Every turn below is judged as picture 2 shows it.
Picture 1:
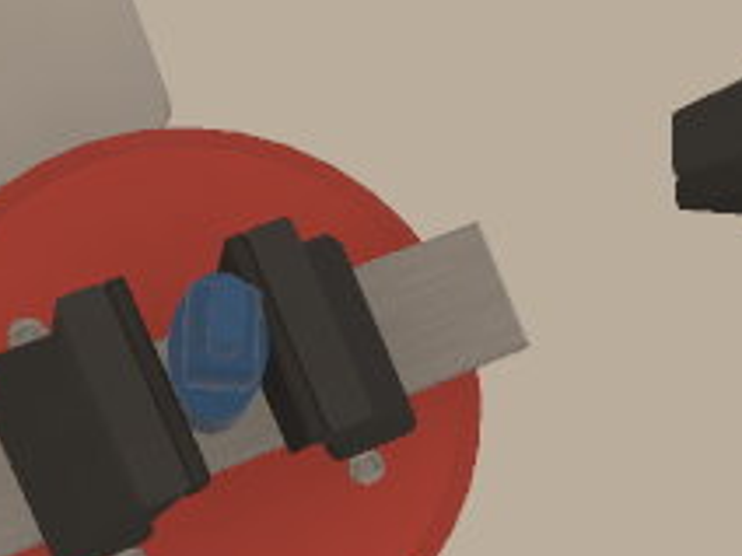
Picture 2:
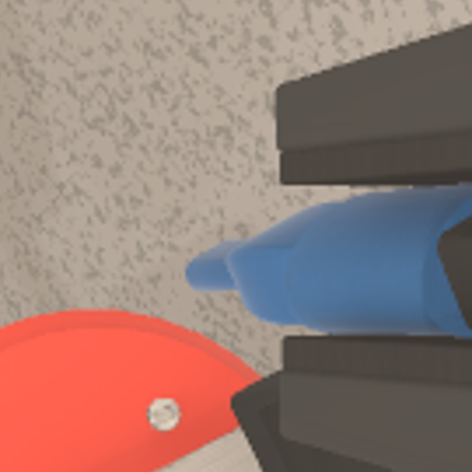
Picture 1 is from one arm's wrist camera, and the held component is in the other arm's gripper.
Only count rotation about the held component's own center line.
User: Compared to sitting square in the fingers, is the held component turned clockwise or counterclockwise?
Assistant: counterclockwise
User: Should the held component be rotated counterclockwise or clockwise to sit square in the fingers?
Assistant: clockwise
